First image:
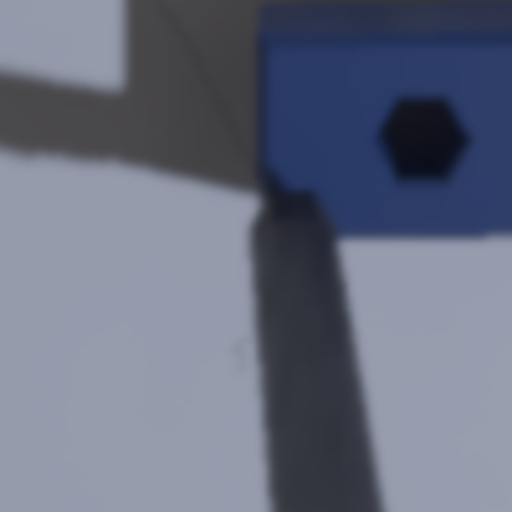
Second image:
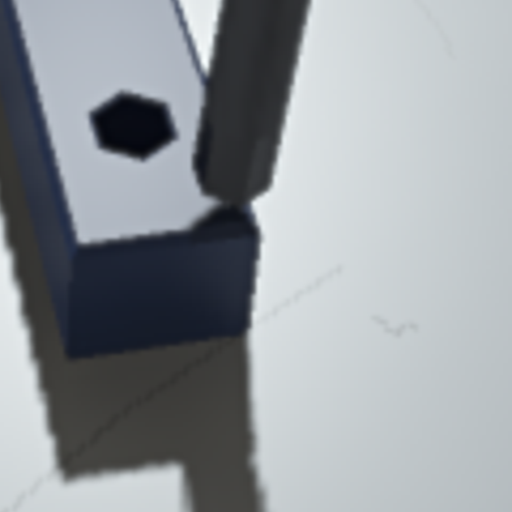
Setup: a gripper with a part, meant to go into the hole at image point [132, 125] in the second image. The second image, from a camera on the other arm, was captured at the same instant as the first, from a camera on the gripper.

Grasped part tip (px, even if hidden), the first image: [291, 225]
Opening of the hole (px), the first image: [420, 140]
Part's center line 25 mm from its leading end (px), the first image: [303, 325]
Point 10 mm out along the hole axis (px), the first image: [424, 165]
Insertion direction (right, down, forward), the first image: [-0.04, -0.06, 1.00]
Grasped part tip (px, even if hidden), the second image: [230, 180]
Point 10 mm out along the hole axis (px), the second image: [136, 60]
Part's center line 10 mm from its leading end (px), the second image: [244, 109]
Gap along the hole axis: 3.9 mm
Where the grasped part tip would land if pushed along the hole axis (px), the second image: [227, 205]
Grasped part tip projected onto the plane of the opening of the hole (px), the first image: [291, 214]
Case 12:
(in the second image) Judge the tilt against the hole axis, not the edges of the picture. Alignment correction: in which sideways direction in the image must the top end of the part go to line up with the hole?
Left
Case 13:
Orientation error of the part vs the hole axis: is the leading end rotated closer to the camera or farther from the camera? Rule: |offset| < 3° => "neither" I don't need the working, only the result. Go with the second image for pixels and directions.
Closer
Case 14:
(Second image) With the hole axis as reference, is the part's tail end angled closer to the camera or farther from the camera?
Farther
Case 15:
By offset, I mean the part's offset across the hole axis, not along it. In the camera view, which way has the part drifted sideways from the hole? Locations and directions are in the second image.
To the right
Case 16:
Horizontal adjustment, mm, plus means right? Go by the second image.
-10.3 mm
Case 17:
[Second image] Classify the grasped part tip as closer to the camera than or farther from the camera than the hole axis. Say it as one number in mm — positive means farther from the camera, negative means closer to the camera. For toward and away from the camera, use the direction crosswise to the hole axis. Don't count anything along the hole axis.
-9.3
